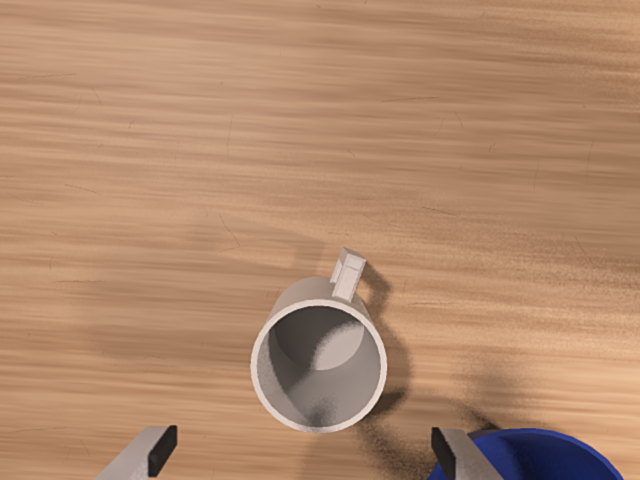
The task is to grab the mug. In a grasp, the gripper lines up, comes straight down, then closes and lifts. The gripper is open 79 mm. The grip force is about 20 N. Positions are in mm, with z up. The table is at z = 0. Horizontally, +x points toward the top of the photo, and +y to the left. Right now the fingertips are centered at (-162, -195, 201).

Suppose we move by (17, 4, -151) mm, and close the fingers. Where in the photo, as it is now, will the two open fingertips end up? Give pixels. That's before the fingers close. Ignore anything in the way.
(250, 293) and (365, 294)

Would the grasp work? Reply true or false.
true

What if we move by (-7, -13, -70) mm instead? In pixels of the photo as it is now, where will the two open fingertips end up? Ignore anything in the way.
(255, 372) and (417, 373)

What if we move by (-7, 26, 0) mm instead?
(96, 455) and (348, 456)

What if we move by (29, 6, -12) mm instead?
(170, 331) and (403, 332)
